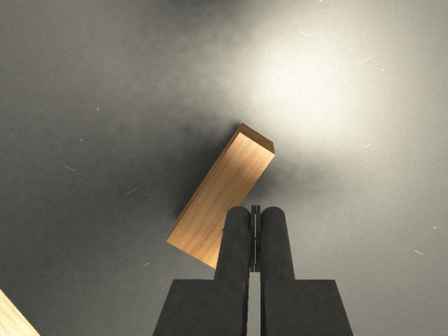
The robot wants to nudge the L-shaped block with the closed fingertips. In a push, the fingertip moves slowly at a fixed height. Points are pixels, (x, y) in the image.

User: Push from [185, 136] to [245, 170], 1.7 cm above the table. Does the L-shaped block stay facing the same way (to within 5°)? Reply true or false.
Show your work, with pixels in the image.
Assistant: In the image, it goes mostly right.
The center of mass is at [223, 201]. Projected to the push's height, it's at [222, 205].
The push's line passes above the center of mass.
Pushing right, above the center of mass, turns it clockwise.
Answer: false
